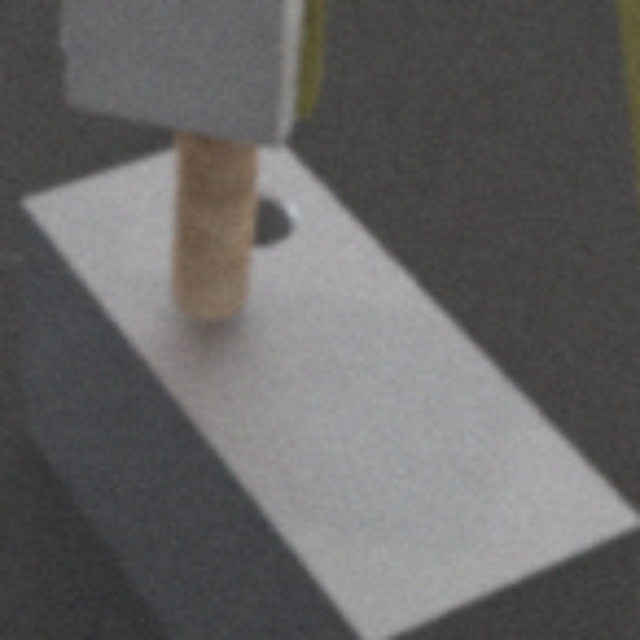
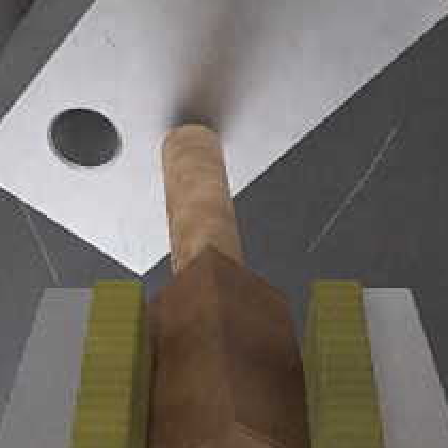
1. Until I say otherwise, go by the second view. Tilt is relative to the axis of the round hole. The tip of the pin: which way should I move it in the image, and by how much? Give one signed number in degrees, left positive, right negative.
-6°
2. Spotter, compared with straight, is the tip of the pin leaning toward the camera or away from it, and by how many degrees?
Away from the camera, 4°
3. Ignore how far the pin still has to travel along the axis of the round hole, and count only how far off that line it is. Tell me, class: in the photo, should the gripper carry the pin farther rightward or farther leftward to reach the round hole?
It should carry it farther leftward.
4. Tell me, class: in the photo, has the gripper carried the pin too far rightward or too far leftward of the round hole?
It has carried it too far rightward.
